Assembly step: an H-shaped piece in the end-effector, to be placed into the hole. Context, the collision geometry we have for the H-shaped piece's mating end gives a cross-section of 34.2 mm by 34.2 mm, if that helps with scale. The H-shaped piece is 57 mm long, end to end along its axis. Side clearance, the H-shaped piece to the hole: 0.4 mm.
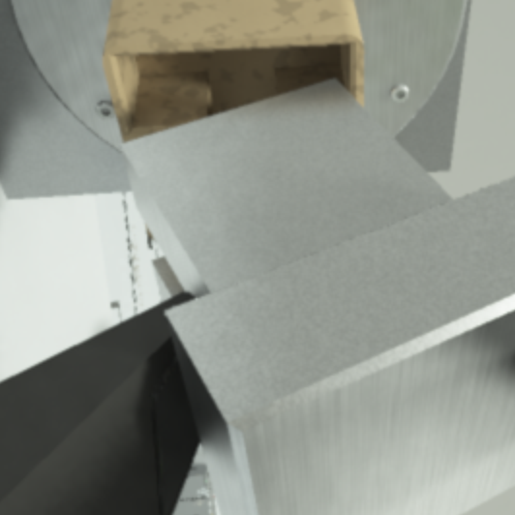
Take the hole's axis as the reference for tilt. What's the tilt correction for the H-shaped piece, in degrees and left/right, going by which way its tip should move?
23° right

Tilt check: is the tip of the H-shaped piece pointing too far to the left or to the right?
left

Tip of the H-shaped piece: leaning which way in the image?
Left

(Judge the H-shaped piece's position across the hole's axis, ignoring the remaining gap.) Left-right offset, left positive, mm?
1.1 mm

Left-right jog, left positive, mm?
-1.1 mm

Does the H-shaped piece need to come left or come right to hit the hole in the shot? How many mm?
Right, 1.1 mm

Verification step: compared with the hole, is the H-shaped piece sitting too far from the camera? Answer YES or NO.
YES
